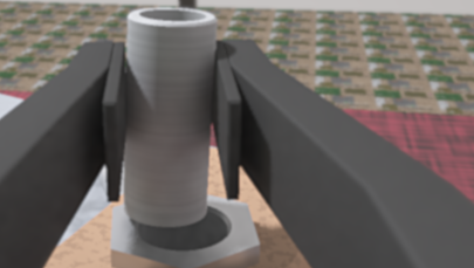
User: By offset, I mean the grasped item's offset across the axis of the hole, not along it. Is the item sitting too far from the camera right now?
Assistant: Yes
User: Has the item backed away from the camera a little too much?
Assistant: Yes
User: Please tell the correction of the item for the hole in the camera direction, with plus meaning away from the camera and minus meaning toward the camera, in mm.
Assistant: -4.6 mm
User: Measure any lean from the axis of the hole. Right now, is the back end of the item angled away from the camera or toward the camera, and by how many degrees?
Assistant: Away from the camera, 3 degrees
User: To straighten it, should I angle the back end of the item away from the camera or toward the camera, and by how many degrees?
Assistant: Toward the camera, 3 degrees
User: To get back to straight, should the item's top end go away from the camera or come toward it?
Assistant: Toward
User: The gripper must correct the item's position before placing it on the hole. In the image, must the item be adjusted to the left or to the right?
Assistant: To the right
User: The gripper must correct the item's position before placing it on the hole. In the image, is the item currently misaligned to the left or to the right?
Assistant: To the left
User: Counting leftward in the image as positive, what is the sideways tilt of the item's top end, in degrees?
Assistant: -3°
